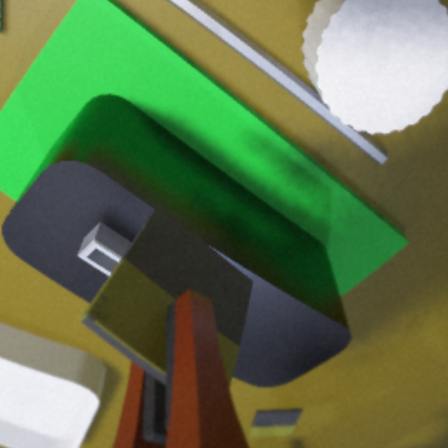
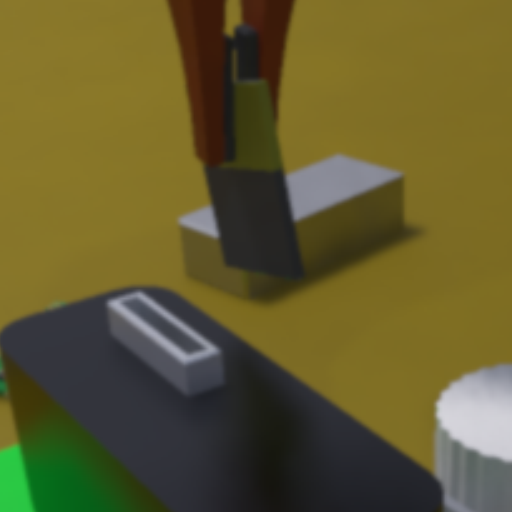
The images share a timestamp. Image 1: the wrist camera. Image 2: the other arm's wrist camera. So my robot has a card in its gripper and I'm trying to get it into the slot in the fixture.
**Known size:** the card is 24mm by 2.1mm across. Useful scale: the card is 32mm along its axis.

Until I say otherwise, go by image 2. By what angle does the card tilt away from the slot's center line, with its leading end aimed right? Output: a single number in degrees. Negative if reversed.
7
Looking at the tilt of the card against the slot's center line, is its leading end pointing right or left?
Right
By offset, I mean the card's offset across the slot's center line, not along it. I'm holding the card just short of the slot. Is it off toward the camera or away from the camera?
It's off away from the camera.
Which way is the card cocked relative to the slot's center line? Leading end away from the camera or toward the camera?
Toward
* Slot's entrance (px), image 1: [139, 283]
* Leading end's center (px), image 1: [204, 246]
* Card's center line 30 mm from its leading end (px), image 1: [157, 361]
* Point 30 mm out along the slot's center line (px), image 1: [115, 399]
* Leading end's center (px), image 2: [263, 272]
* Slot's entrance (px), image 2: [161, 324]
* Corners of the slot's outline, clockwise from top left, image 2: [117, 301], [137, 296], [208, 349], [188, 355]
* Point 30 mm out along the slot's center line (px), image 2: [139, 151]
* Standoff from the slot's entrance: 4 mm
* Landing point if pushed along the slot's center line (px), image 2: [265, 294]
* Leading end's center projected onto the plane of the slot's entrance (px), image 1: [204, 233]
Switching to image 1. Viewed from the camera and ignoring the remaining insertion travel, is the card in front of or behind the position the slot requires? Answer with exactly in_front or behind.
in_front
